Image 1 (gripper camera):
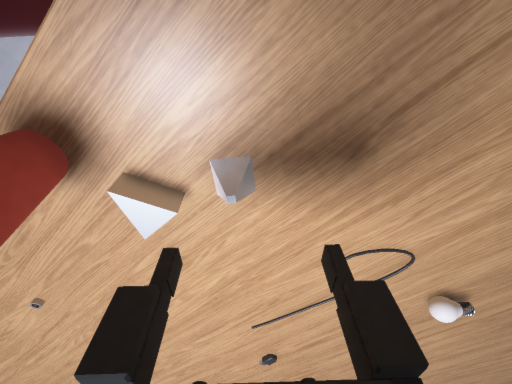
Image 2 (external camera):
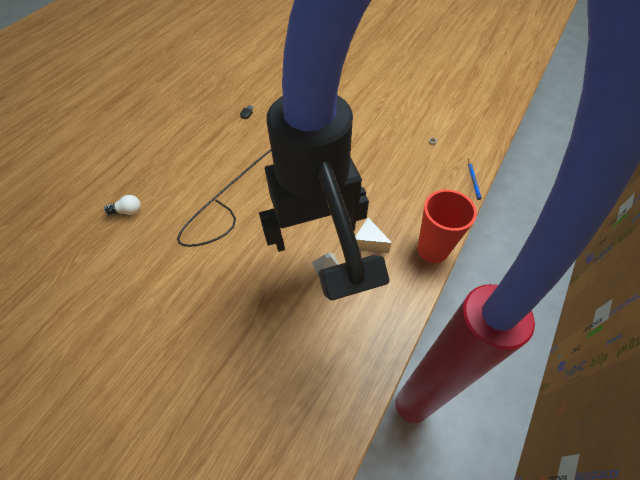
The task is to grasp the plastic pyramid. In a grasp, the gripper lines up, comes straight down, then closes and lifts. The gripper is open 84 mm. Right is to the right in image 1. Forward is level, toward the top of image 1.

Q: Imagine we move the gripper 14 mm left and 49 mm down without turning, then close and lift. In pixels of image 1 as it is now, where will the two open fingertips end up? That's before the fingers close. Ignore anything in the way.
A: (177, 205) and (288, 203)

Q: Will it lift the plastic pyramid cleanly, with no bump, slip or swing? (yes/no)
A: no

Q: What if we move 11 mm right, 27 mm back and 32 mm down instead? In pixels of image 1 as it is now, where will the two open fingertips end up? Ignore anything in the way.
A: (211, 246) and (320, 244)

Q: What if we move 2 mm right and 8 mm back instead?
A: (187, 264) and (324, 261)

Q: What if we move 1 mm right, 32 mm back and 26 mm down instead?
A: (197, 257) and (308, 255)

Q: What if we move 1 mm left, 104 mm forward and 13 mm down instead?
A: (137, 49) and (352, 48)

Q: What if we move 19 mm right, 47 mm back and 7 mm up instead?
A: (219, 310) and (342, 306)

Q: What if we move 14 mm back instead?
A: (184, 270) and (319, 267)

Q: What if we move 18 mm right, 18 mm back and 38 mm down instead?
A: (219, 231) and (329, 229)

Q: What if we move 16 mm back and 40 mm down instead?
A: (196, 228) and (306, 226)
